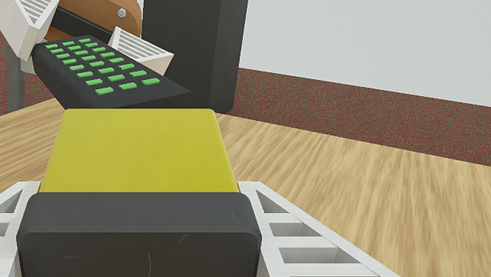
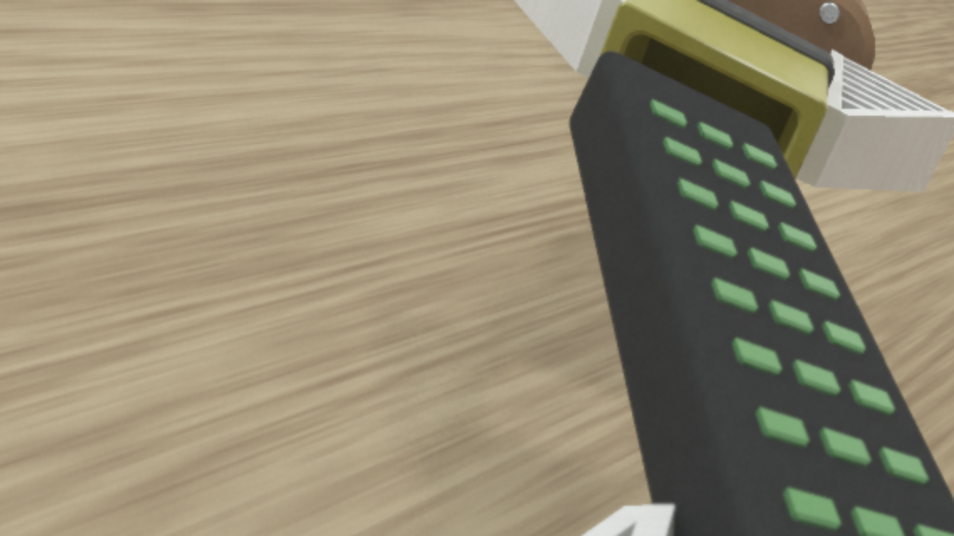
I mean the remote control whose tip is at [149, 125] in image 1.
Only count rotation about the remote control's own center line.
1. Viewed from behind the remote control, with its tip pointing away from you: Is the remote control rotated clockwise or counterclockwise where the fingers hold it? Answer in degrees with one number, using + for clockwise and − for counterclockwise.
33
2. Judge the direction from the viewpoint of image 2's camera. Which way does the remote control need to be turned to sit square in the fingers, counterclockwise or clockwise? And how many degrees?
33 deg counterclockwise
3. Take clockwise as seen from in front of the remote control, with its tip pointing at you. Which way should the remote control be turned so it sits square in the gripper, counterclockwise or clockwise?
Clockwise
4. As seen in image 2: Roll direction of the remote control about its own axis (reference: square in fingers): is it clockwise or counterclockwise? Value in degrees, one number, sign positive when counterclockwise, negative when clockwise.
-33
